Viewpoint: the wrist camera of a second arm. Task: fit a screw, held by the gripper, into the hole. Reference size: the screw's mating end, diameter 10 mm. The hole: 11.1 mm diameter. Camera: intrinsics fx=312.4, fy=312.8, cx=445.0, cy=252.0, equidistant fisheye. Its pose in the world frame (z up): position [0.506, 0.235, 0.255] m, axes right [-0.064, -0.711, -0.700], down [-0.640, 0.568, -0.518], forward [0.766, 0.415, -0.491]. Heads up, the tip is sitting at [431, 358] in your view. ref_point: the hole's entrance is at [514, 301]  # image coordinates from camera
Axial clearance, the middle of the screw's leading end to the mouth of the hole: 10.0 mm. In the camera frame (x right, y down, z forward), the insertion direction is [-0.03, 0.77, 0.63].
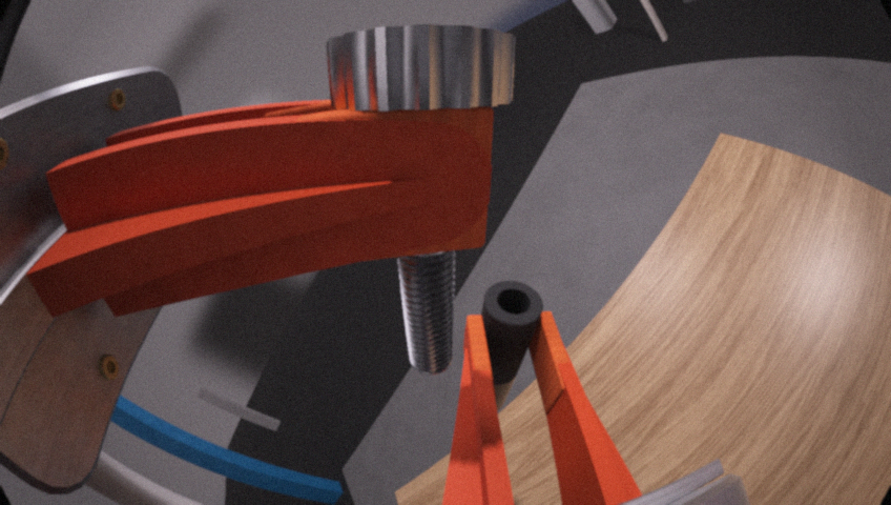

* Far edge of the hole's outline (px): [514, 288]
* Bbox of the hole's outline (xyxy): [497, 288, 530, 314]
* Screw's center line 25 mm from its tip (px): [427, 274]
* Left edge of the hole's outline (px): [497, 298]
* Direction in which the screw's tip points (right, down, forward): [0.00, 0.82, 0.57]
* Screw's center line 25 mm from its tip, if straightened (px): [430, 282]
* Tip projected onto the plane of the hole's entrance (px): [431, 378]
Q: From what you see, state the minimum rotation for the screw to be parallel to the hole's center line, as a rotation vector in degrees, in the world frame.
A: [1, -3, -3]
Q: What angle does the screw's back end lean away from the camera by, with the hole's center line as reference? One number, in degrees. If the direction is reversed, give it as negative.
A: 4
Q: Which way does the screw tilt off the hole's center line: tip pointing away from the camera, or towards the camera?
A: Towards
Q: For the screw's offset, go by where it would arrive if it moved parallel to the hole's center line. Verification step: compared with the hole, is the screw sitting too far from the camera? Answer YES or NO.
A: NO
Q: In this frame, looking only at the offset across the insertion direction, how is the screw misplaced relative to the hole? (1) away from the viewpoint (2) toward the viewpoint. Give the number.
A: 2
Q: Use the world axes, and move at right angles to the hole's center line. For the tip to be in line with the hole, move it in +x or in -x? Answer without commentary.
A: +x
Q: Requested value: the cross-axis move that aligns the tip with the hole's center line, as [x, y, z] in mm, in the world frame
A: [25.7, -18.7, -19.8]
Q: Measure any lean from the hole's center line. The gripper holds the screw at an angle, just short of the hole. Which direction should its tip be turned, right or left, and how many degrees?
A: Left, 2 degrees
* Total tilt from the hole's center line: 5°
